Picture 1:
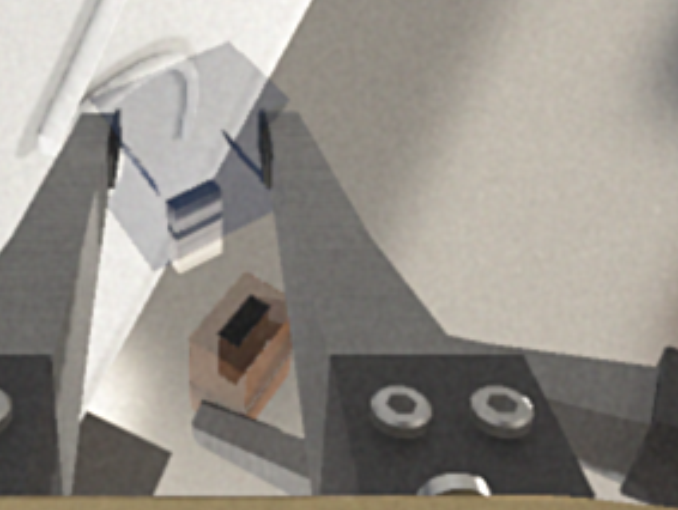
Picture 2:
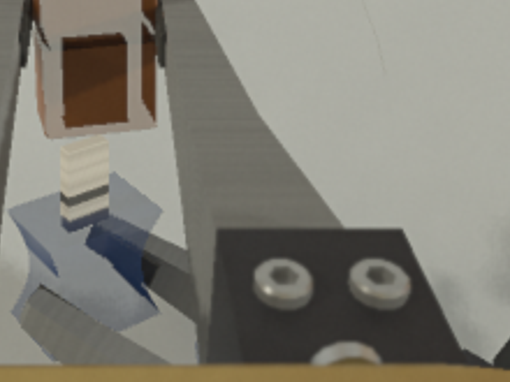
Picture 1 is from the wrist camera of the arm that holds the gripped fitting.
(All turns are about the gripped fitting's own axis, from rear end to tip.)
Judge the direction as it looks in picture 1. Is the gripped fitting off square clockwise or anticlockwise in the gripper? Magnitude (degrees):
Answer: 31 degrees anticlockwise
